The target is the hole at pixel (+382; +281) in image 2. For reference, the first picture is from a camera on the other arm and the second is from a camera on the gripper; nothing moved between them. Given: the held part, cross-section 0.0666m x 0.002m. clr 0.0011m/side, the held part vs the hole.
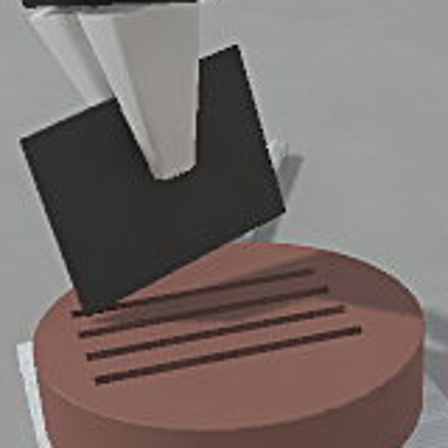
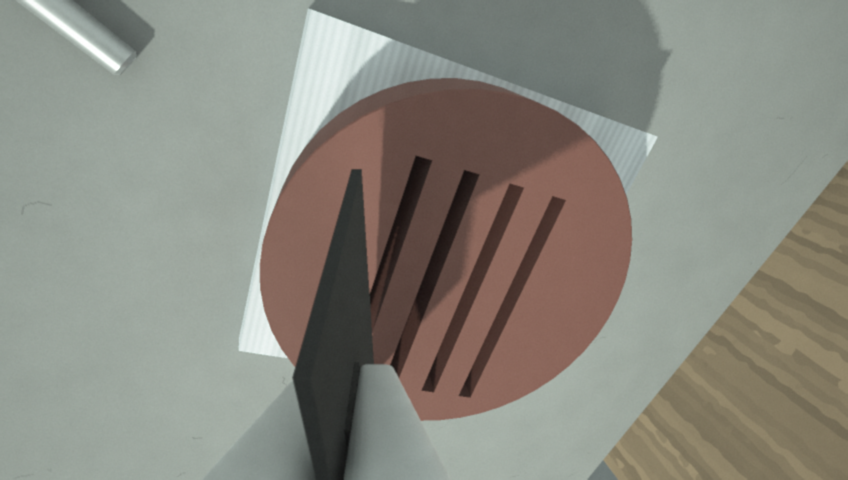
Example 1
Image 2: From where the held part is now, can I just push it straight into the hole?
Not yet. Tilt the held part's rear end 9° right and 9° closer to the camera, pivoting on its leading end. Twist it 18° clockwise, as seen from its rear end. Shift the held part 4.4 mm right and 1.8 mm farther from the camera. Then slide it straight in.
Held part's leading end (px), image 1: [189, 262]
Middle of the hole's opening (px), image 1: [195, 292]
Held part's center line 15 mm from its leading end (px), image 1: [173, 212]
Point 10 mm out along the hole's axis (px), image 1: [192, 258]
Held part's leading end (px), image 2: [365, 291]
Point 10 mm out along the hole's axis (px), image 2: [384, 302]
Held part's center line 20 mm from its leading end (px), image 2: [355, 356]
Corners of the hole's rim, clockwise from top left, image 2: [415, 155], [432, 160], [355, 381], [341, 379]
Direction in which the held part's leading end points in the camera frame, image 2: [0.00, -0.58, 0.81]
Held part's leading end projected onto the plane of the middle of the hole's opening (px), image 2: [364, 277]
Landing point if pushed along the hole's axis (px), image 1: [191, 285]
